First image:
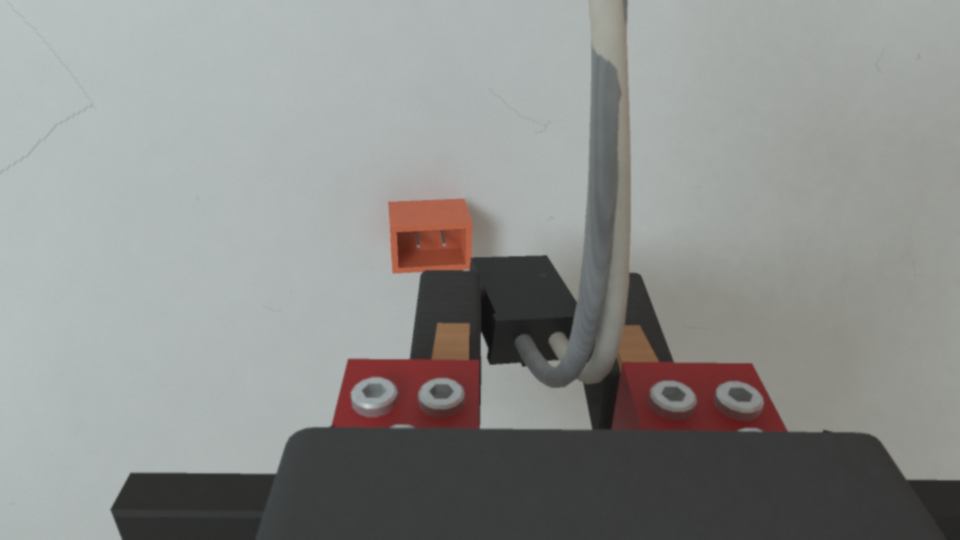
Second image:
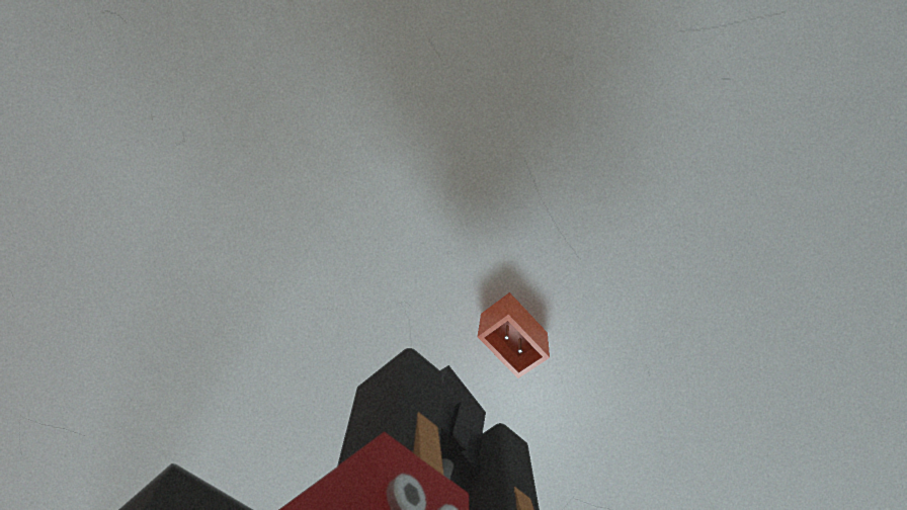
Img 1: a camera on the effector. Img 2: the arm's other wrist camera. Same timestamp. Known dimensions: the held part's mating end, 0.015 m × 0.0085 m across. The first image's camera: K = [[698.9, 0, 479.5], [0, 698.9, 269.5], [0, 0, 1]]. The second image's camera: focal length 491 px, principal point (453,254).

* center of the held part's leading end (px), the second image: (453,396)
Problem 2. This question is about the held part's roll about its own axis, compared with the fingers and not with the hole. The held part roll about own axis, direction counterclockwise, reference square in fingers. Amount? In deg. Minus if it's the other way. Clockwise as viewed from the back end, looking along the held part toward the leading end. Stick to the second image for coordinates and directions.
-5
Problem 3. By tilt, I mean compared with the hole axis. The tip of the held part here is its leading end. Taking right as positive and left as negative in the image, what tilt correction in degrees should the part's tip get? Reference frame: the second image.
-2°
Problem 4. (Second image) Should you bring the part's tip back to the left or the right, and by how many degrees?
The left, 2°
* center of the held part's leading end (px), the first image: (506,274)
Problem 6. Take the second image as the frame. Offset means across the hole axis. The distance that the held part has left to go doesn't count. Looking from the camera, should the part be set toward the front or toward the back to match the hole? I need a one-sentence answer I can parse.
It should be set toward the back.
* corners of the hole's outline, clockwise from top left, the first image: (396,232), (466,228), (465,264), (398,268)
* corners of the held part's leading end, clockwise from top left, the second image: (421,381), (449,364), (486,411), (458,427)
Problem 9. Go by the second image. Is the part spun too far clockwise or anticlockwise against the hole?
clockwise
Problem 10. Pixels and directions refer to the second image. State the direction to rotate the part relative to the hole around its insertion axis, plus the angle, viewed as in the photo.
counterclockwise, 5°
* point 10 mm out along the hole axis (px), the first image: (435,269)
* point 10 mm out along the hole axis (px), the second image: (512,367)
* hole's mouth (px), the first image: (431,248)
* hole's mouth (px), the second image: (513,347)
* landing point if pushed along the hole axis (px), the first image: (484,214)
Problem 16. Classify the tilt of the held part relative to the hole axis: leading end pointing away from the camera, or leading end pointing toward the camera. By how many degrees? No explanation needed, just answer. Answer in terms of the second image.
away, 6 degrees
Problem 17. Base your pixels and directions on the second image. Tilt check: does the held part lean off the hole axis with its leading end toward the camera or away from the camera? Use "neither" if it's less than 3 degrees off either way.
away
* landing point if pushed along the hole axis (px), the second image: (465,334)
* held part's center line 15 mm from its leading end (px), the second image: (442,435)
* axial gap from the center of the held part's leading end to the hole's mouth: 28 mm
